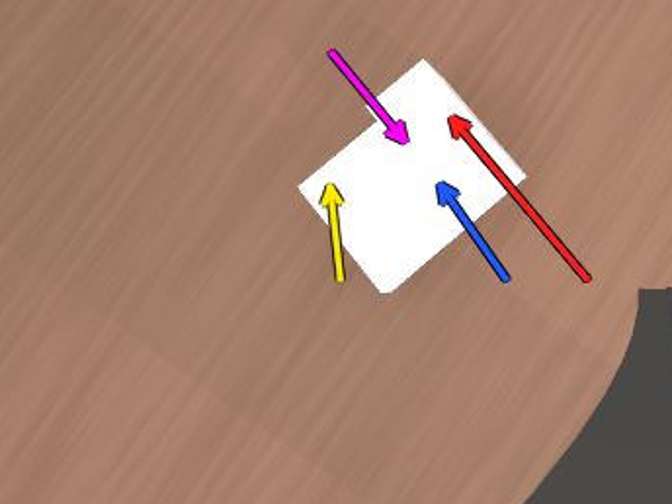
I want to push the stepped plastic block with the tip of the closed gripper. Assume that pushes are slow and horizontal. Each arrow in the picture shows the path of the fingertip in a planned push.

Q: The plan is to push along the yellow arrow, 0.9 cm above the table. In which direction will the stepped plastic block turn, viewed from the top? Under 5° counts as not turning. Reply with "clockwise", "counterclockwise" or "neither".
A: clockwise
